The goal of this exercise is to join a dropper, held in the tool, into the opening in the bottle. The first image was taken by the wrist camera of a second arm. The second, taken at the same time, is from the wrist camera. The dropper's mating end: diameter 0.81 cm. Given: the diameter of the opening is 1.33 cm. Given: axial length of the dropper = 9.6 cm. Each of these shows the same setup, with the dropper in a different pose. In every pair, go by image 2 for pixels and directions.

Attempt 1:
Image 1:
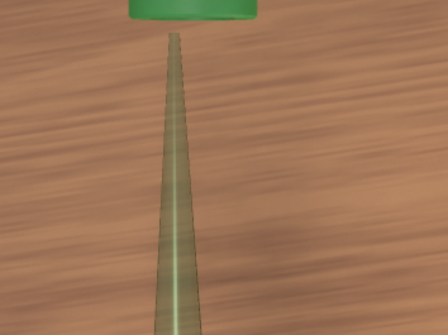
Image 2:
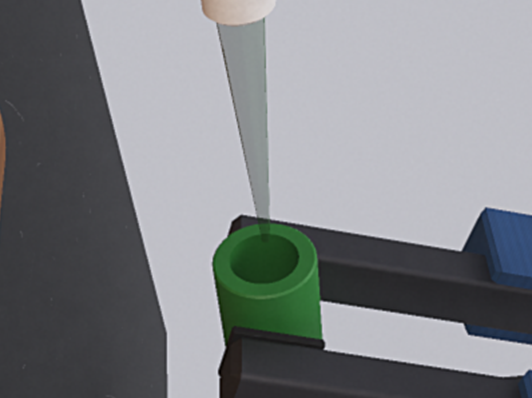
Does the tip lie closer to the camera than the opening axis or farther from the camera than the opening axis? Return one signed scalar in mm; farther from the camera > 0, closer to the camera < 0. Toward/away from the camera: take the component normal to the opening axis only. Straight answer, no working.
2.8

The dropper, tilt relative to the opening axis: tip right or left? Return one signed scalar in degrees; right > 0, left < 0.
0

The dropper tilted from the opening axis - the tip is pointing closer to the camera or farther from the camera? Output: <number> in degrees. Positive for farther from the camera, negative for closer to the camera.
1

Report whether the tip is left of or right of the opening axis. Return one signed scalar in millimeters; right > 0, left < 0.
0.8

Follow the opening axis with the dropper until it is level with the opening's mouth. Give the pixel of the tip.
(266, 247)

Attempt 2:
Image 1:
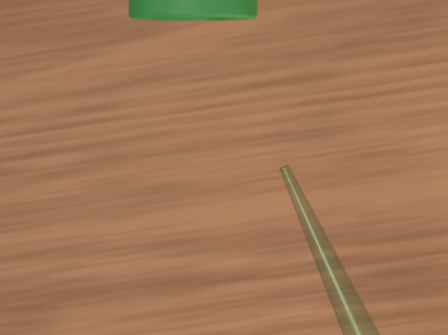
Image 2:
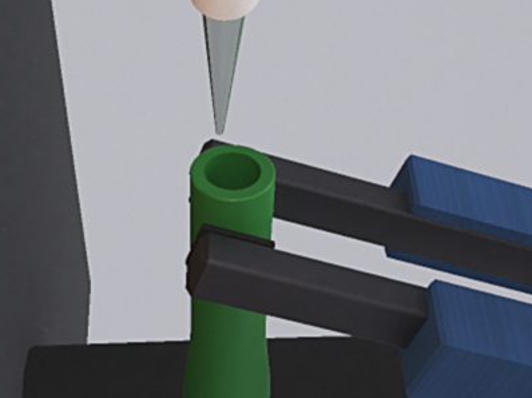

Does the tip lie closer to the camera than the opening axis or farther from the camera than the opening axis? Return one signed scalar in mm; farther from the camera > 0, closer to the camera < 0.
-14.6

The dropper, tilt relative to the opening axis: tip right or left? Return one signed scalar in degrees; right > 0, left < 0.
-1

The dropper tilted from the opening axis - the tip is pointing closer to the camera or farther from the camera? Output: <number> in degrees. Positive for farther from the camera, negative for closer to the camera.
25

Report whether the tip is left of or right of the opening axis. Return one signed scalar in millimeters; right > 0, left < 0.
-3.0

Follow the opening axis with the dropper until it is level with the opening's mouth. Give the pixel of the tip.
(218, 213)

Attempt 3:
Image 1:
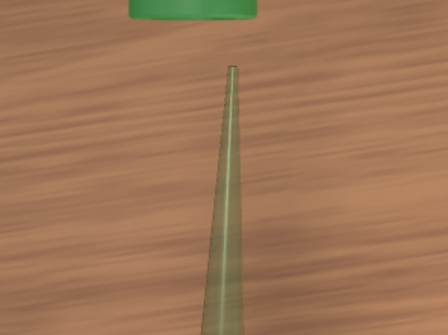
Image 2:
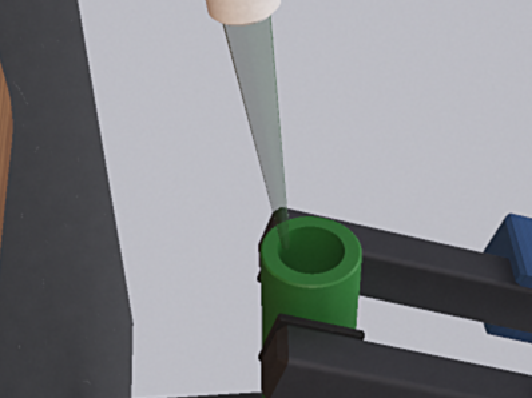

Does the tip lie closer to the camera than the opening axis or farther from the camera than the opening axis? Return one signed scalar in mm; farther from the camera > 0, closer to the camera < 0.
-6.7

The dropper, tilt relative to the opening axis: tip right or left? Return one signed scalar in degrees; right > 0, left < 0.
8

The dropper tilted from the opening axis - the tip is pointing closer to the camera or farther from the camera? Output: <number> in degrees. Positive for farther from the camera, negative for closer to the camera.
-1

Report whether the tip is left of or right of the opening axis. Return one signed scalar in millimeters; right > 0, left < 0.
-4.8

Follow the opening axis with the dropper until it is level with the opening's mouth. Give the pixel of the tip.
(285, 273)

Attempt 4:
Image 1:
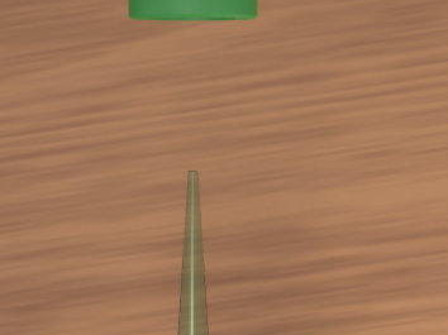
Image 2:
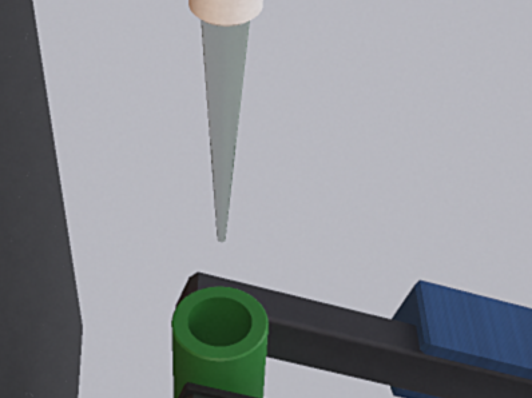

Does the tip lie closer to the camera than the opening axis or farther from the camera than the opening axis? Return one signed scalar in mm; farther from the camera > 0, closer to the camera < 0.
0.0

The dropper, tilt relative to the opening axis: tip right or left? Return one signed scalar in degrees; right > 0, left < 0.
0

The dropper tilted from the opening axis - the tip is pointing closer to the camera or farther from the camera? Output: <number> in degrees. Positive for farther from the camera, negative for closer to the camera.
0

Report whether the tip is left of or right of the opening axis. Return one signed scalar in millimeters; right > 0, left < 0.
0.0

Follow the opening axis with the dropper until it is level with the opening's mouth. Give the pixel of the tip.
(219, 321)

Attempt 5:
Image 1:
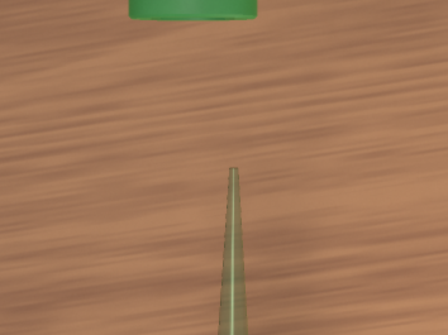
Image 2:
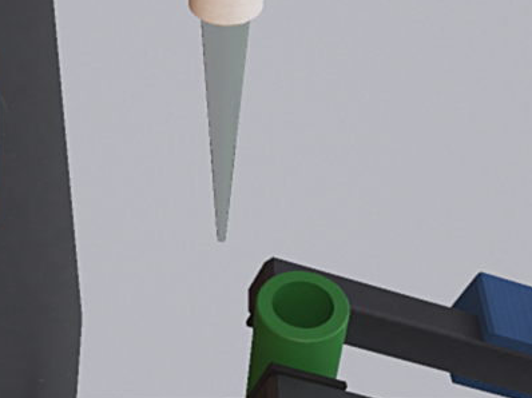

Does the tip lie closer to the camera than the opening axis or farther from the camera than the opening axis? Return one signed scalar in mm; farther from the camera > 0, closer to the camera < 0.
-9.0

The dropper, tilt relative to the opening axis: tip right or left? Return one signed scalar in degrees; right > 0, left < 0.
2

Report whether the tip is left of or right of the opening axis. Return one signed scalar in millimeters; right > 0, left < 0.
-17.8

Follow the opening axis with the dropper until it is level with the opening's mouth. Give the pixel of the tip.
(214, 326)

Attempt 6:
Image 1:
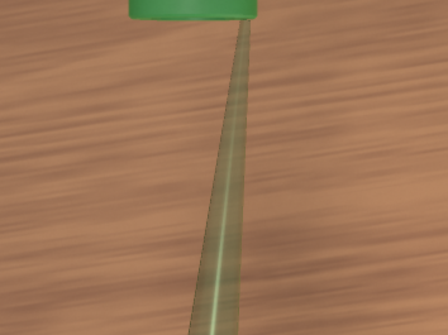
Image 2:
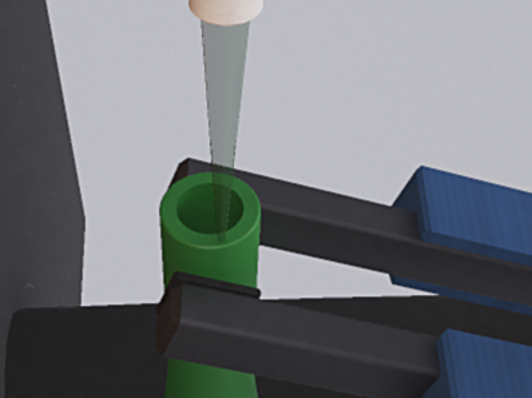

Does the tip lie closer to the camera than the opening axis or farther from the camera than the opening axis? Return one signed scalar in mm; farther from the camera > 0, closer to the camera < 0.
-8.1

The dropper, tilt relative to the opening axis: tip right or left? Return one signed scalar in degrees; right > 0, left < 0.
-1

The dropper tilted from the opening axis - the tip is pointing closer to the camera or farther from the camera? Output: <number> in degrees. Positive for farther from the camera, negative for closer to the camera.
-6

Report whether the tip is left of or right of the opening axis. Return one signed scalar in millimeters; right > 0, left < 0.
2.2

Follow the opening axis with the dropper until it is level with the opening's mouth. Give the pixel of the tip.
(221, 240)
